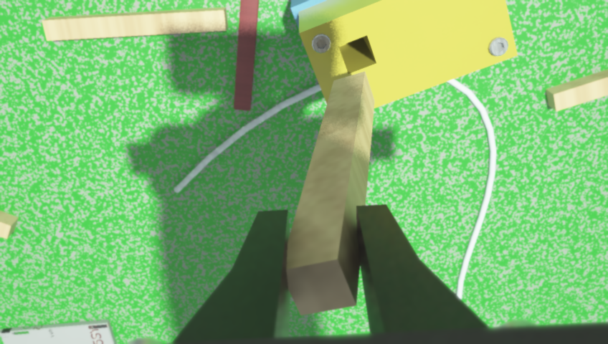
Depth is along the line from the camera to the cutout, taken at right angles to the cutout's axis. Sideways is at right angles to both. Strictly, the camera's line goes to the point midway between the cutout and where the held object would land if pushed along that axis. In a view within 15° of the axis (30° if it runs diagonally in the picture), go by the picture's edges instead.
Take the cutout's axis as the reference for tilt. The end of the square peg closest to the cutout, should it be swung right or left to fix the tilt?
It should be swung left.
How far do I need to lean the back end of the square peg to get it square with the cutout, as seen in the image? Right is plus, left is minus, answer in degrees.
10°
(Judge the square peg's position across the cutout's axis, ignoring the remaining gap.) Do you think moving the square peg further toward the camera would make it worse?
No
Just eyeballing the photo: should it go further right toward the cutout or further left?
It should go further right.
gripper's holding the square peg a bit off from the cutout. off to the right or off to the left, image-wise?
to the left
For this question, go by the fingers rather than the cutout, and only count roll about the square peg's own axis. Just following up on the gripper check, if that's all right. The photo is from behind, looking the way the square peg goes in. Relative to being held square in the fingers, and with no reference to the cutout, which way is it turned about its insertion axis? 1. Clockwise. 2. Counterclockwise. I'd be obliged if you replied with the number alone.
2
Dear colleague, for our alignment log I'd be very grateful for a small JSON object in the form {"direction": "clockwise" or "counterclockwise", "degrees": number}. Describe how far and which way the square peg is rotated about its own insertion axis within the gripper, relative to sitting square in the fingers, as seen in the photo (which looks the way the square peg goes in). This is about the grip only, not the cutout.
{"direction": "counterclockwise", "degrees": 17}
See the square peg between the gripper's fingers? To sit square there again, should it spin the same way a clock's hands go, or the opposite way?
It should spin the same way as a clock's hands, by 17°.
